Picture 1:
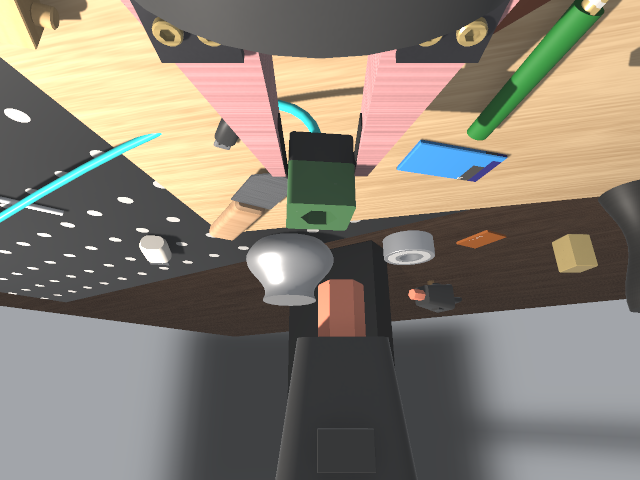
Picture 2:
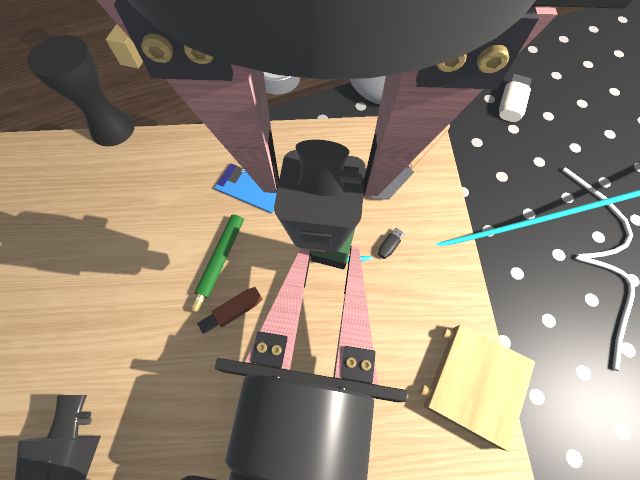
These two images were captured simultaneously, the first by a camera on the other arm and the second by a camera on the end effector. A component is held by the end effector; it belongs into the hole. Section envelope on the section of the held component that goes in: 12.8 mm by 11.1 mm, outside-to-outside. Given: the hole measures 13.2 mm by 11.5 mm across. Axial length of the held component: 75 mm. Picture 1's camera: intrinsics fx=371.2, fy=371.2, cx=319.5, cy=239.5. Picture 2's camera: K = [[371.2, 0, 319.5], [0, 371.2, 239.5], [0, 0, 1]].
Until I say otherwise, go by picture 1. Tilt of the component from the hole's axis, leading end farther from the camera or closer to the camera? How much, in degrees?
0.0 degrees
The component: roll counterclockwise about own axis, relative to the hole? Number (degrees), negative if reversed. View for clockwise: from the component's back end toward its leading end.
8.2
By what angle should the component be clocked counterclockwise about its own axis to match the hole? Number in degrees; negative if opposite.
-8.2
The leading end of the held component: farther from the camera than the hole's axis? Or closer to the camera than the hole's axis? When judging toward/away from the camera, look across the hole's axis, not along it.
closer
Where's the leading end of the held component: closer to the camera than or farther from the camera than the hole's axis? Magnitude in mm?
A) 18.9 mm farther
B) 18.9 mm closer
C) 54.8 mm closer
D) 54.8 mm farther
B
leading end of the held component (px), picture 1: (340, 284)
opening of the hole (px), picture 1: (319, 218)
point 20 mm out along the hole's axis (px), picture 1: (319, 271)
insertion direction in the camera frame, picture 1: [0.00, -0.93, 0.36]
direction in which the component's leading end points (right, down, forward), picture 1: [0.00, -0.93, 0.36]
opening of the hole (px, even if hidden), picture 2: (333, 233)
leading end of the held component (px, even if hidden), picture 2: (319, 241)
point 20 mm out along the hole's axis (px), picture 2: (335, 218)
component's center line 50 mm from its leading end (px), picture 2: (320, 189)
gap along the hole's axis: 29.3 mm
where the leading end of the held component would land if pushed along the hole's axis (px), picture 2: (318, 261)
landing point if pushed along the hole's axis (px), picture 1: (338, 192)
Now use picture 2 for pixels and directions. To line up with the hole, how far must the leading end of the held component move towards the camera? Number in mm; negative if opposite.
-18.6
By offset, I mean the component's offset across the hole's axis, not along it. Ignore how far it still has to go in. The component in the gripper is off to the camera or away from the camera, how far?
To the camera, 18.6 mm.
